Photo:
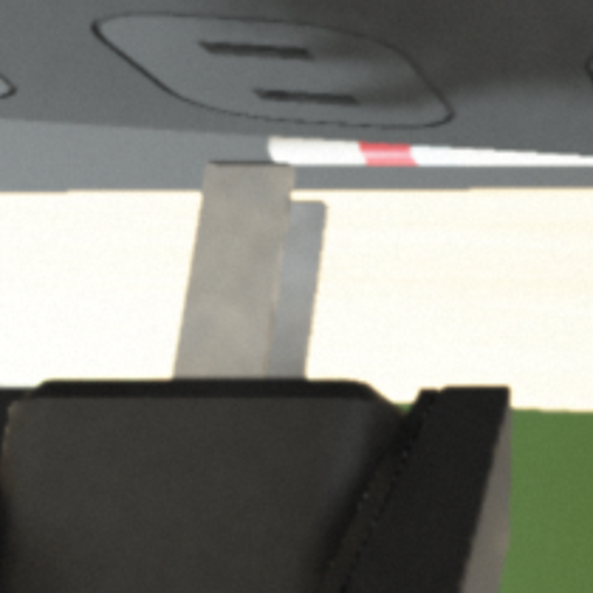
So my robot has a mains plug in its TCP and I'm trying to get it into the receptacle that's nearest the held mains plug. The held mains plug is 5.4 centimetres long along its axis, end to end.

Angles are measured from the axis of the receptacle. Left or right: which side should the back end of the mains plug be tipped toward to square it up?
Left
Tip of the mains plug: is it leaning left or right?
Left.
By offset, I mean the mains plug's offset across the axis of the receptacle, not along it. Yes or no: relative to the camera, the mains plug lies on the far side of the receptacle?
Yes
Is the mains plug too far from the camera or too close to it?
Too far from the camera, by 7 mm.
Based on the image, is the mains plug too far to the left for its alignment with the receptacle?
No
